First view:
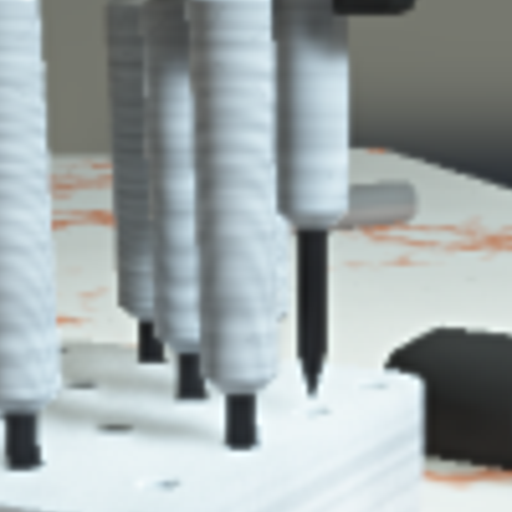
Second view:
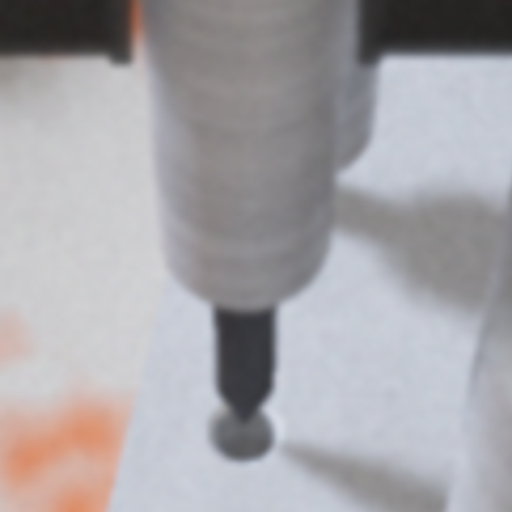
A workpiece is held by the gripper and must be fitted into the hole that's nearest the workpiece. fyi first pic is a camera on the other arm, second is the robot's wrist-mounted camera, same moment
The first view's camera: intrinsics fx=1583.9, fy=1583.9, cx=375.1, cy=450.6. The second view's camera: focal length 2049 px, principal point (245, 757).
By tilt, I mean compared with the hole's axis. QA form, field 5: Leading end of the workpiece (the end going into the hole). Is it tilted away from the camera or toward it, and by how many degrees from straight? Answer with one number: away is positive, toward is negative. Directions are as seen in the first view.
-2°

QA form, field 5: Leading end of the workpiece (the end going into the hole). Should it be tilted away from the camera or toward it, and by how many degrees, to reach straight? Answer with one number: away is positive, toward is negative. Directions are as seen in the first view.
2°
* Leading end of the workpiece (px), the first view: (312, 398)
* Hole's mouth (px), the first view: (312, 411)
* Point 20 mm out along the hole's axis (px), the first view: (309, 263)
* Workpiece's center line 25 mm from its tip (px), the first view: (311, 211)
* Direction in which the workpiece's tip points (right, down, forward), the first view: [-0.01, 0.98, 0.22]
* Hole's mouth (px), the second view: (245, 431)
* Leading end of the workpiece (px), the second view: (245, 420)
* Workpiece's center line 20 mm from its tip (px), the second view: (245, 276)
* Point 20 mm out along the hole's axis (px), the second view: (245, 277)
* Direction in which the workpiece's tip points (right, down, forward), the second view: [0.00, 0.26, 0.97]
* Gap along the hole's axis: 2 mm
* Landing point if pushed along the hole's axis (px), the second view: (245, 432)
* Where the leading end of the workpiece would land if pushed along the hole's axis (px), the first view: (312, 411)

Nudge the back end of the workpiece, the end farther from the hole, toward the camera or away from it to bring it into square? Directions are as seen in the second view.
Away from it

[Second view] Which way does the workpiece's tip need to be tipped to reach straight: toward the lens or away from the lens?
Toward the lens, by 3°.
